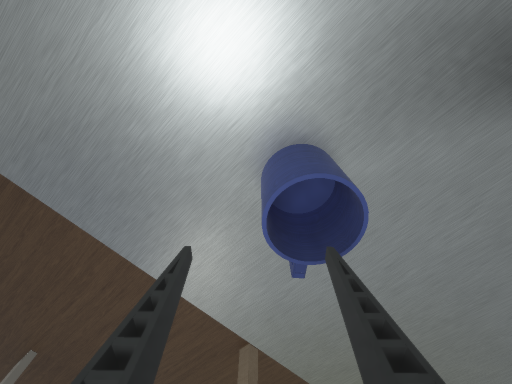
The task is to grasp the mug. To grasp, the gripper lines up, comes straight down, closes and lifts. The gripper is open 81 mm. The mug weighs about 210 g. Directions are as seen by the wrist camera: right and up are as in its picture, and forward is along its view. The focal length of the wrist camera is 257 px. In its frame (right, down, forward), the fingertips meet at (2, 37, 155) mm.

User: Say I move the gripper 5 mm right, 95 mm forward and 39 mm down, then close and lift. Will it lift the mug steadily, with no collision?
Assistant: No.

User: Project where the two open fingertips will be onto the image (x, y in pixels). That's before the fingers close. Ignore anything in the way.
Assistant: (221, 269) and (304, 270)

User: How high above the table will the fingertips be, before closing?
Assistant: 57 mm
